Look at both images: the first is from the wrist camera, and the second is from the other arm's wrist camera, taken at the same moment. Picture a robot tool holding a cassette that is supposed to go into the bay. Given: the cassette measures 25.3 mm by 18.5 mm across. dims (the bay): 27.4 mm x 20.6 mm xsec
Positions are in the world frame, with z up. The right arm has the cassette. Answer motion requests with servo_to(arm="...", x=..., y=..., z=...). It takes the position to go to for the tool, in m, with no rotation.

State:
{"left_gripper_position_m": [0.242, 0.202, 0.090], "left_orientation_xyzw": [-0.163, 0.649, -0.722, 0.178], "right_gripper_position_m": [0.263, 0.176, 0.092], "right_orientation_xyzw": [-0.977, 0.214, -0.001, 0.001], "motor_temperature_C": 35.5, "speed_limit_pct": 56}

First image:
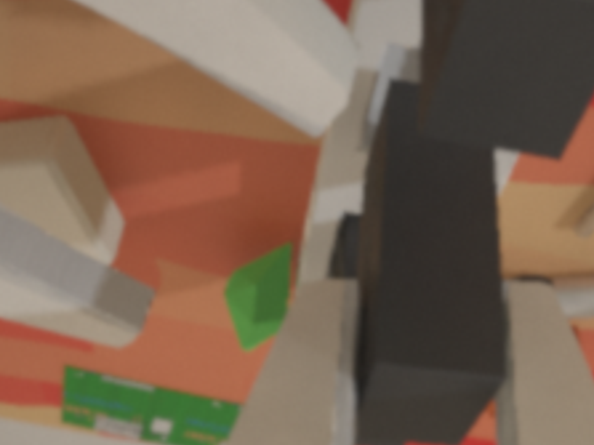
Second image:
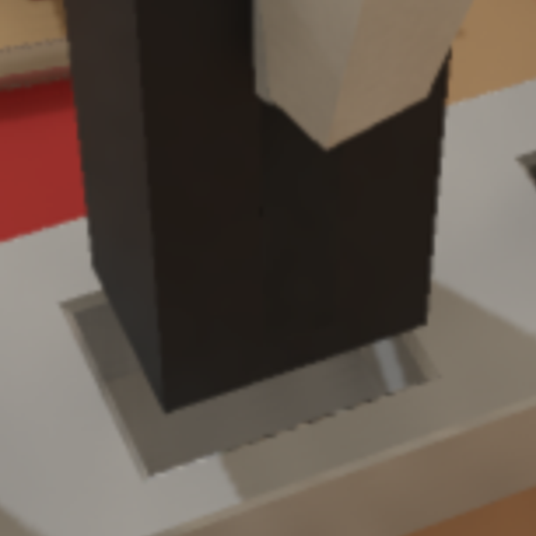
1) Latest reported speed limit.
56%
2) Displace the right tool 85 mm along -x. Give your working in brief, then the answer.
Now at [0.263, 0.176, 0.092]
Move by [-0.085, 0.000, 0.000]
x: 0.263 - 0.085 = 0.178
y: 0.176 + 0.000 = 0.176
z: 0.092 + 0.000 = 0.092
Answer: servo_to(arm="right", x=0.178, y=0.176, z=0.092)
